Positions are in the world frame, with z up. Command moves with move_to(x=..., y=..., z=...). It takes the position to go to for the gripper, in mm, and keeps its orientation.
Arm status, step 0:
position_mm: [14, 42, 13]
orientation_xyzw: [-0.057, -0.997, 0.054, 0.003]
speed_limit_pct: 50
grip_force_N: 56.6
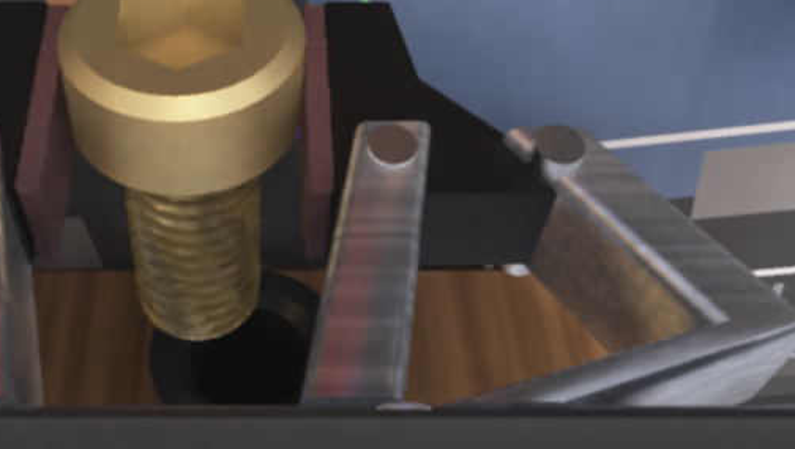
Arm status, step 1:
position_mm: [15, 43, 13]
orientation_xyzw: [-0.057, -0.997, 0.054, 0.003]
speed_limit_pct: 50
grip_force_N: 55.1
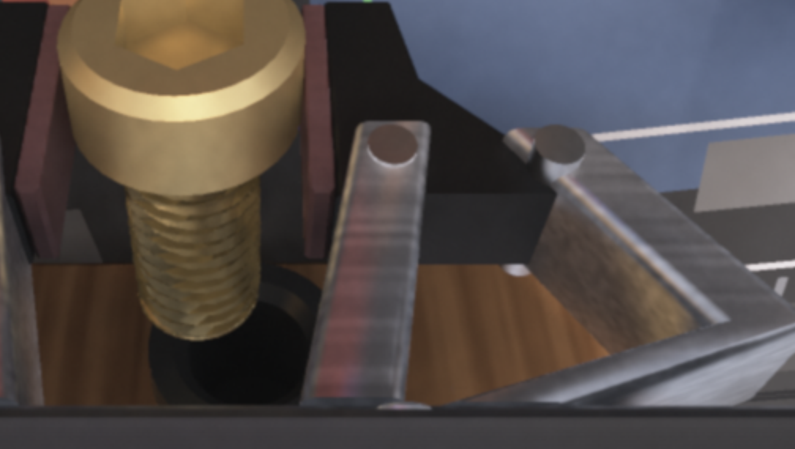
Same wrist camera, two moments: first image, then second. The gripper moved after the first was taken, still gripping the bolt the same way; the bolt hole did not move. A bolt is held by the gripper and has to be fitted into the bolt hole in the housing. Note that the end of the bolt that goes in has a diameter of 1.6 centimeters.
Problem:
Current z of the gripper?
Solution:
13 mm
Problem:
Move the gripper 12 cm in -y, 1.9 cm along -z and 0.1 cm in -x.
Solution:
move_to(x=14, y=-77, z=-6)
